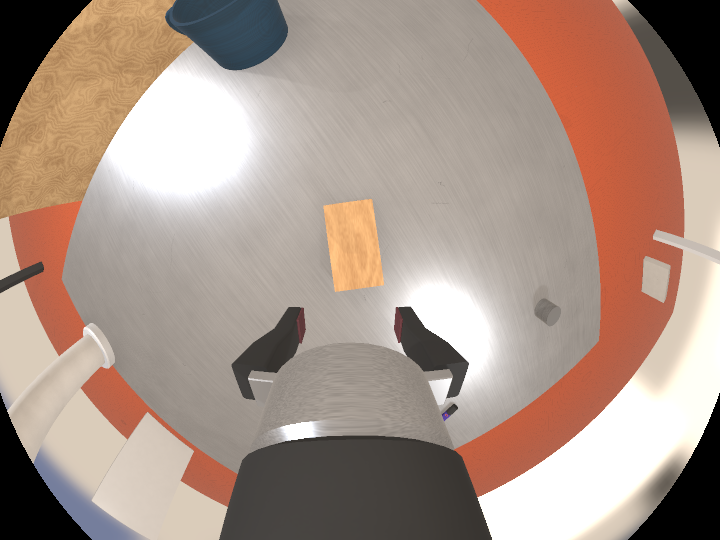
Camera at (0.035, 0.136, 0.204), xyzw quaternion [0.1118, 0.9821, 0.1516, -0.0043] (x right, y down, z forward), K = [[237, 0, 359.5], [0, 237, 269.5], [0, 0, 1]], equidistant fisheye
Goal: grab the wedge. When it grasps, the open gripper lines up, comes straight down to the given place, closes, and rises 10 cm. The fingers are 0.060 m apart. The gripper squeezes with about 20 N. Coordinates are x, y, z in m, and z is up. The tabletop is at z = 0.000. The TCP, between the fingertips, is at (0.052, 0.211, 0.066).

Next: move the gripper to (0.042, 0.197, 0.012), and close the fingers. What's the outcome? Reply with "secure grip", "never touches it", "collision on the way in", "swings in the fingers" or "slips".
secure grip
